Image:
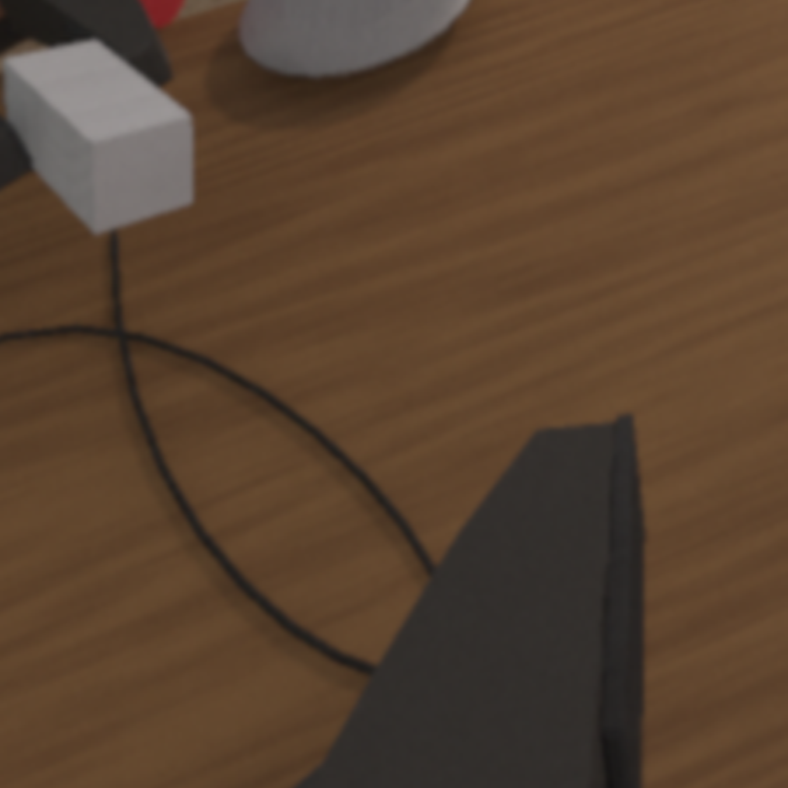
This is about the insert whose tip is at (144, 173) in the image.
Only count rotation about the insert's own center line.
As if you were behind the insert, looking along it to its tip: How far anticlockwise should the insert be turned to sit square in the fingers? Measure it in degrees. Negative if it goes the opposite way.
-21
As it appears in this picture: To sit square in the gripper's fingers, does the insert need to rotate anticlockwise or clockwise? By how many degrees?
Anticlockwise, 21 degrees
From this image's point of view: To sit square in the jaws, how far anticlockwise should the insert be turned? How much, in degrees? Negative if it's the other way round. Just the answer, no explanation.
21
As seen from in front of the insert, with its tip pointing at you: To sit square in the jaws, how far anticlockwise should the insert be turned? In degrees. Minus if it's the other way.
21
